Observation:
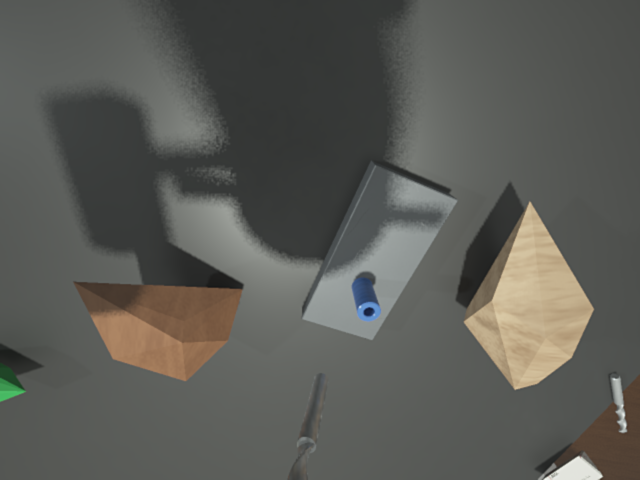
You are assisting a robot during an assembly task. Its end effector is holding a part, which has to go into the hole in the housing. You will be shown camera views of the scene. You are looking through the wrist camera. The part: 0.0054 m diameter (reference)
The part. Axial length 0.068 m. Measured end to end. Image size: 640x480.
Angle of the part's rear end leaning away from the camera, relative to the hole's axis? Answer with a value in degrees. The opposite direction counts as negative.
-16
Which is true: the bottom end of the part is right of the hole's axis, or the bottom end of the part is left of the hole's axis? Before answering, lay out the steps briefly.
Leading end at [321, 378], hole at [369, 312]
Gap along the axis ≈ 37.0 mm
Pushed straight in, it lands at [318, 314]
Its miss has a component of 50.6 px left
Scale that way ≈ 2.1 px/mm
Offset = 50.6 / 2.1 = 24.1 mm
=> left
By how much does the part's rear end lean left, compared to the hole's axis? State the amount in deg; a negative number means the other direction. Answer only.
8
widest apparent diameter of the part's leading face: 12 px
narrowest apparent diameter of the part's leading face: 10 px
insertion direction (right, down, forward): [-0.04, -0.42, 0.91]
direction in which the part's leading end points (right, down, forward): [0.14, -0.18, 0.97]
